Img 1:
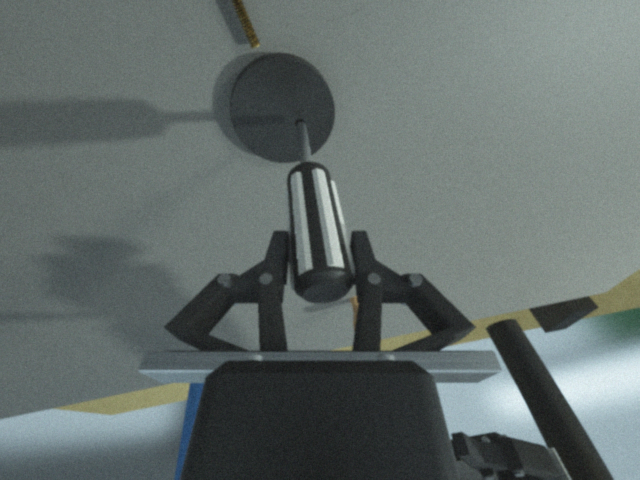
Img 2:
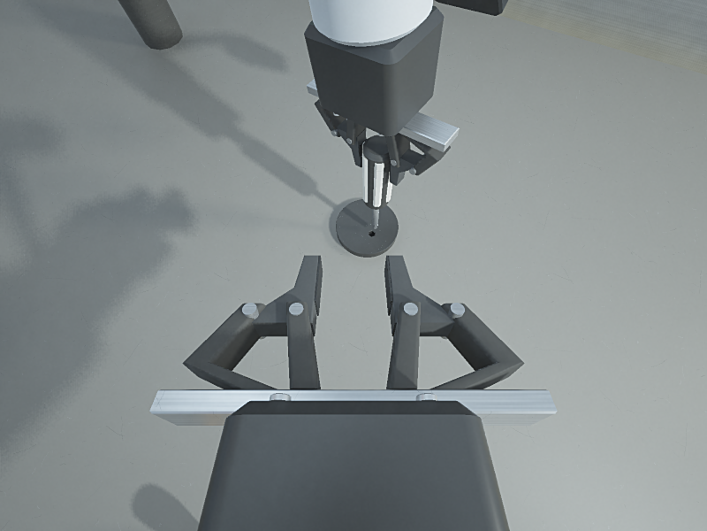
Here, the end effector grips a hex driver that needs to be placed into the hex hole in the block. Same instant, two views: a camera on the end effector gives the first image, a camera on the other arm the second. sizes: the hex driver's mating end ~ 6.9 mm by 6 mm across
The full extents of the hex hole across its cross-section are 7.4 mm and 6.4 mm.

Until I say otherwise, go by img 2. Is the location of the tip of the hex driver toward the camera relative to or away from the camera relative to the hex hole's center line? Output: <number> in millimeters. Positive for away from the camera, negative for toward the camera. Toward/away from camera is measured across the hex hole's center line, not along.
3
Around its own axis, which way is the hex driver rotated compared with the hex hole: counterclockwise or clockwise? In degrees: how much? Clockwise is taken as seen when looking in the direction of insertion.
Counterclockwise, 1 degree
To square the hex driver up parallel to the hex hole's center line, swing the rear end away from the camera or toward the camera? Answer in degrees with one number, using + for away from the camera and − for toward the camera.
1
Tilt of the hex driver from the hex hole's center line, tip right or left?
Right
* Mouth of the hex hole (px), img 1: (299, 124)
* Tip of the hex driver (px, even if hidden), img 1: (300, 125)
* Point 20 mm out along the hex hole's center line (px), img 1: (302, 139)
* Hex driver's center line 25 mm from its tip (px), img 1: (304, 146)
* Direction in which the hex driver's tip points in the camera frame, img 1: [-0.12, -0.79, 0.61]
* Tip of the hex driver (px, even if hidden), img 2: (374, 226)
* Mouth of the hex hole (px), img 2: (371, 233)
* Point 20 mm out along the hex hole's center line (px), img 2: (372, 224)
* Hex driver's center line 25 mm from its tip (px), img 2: (375, 215)
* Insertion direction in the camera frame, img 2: [0.01, 0.35, 0.94]
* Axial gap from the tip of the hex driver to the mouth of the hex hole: 10 mm
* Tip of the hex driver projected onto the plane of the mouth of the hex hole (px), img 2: (374, 231)
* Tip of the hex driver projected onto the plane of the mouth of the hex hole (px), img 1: (299, 118)
